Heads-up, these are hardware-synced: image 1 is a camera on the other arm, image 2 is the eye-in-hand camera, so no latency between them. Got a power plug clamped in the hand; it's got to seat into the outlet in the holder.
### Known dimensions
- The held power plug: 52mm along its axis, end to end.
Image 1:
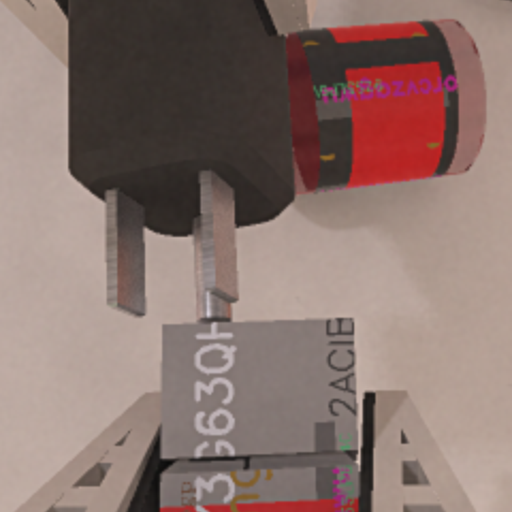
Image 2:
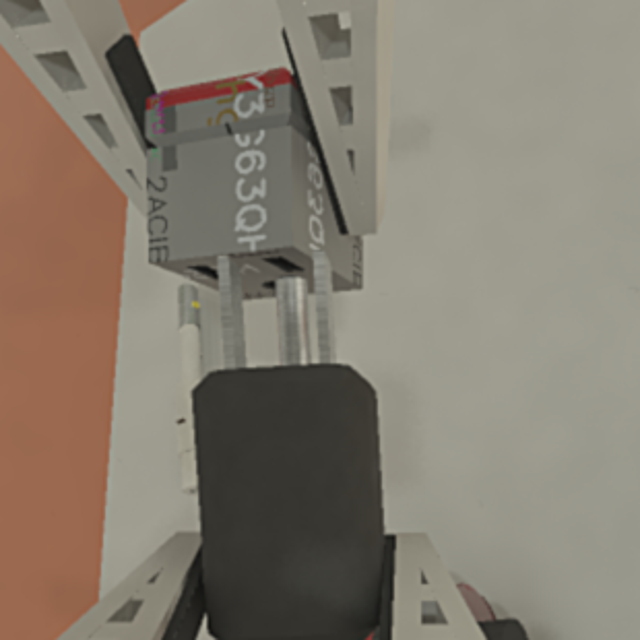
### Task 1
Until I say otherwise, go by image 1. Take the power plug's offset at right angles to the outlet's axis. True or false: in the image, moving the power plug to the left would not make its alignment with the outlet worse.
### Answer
False
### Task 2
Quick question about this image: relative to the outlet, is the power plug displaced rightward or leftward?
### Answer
It's displaced leftward.
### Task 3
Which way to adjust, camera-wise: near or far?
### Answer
Far.
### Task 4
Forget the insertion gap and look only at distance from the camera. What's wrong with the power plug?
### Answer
Too close to the camera.
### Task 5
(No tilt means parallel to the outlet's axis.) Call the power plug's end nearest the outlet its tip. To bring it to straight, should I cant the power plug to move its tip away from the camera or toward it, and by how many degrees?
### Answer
Tip away from the camera, 2°
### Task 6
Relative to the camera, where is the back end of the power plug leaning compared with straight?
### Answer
Away from the camera
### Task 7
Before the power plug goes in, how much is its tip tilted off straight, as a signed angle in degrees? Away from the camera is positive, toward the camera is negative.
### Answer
-2°
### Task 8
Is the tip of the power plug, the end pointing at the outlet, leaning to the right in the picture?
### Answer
Yes
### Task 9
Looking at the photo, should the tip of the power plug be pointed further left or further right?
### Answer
It should be pointed further left.
